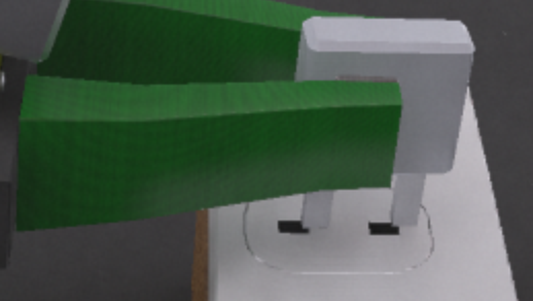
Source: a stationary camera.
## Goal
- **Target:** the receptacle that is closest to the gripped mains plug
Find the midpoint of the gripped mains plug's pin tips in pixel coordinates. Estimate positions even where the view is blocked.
(359, 223)
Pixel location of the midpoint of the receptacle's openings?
(339, 227)
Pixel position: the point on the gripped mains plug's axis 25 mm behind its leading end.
(372, 139)
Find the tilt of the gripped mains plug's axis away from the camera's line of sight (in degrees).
54
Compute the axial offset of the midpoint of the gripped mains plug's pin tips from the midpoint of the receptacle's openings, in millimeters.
2
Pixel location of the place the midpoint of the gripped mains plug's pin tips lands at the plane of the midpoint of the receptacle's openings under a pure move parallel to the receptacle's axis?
(358, 228)
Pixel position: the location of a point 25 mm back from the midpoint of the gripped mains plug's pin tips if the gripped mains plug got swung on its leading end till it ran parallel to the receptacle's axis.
(370, 138)
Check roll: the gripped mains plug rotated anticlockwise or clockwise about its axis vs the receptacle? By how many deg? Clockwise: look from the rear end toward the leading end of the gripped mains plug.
5° anticlockwise
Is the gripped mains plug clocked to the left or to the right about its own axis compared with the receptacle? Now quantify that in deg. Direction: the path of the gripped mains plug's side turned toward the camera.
5° right
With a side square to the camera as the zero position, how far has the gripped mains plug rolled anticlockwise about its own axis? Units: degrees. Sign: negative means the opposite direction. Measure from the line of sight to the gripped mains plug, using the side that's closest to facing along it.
14
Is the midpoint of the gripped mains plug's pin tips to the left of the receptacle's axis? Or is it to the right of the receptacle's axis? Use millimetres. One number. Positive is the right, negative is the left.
5
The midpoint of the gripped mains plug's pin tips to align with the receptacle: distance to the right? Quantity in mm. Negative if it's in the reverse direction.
-5
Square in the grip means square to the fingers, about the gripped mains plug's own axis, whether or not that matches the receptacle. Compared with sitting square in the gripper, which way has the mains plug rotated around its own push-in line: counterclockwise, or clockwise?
It has rotated counterclockwise, by 5 degrees.
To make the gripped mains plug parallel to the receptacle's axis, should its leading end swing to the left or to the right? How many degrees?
1° right
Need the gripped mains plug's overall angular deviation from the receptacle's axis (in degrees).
1
